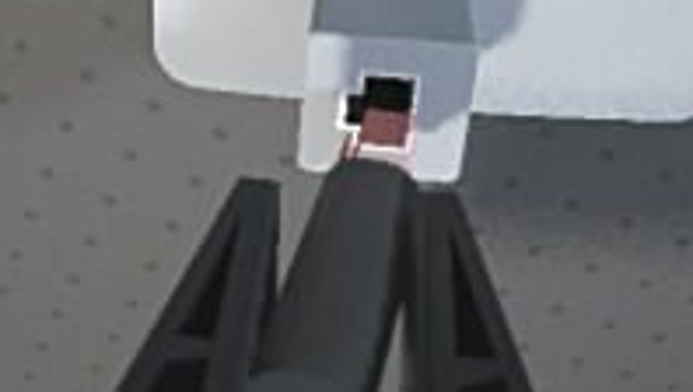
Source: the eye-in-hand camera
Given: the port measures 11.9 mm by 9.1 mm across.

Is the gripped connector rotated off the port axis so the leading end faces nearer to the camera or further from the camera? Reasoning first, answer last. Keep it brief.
If it were straight, the gripped connector would be seen about 38° from end-on
It's seen about 35° from end-on
Its back end leans 38 - 35 = 3° nearer to the camera, so its leading end points further from the camera
Answer: further

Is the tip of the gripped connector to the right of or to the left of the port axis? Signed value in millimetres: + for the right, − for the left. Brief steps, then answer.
Leading end at [389, 148], port at [385, 112]
Gap along the axis ≈ 7.8 mm
Pushed straight in, it lands at [390, 113]
Its miss has a component of 4.8 px to the right
Scale that way ≈ 7.33 px/mm
Offset = 4.8 / 7.33 = 0.7 mm
Answer: 0.7
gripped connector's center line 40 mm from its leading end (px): [323, 364]
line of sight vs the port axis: 36 deg
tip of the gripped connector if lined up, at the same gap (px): [384, 146]
